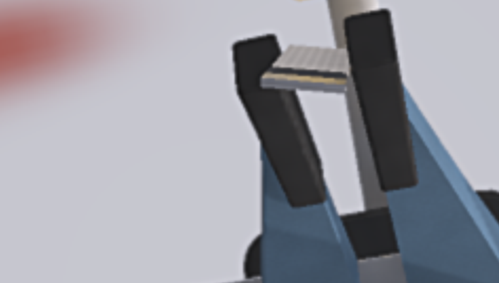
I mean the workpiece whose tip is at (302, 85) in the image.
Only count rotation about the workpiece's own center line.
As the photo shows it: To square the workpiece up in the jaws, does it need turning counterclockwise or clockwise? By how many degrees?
Counterclockwise, 17°
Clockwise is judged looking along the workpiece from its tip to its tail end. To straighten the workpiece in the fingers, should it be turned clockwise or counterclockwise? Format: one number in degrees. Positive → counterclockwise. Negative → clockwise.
+17
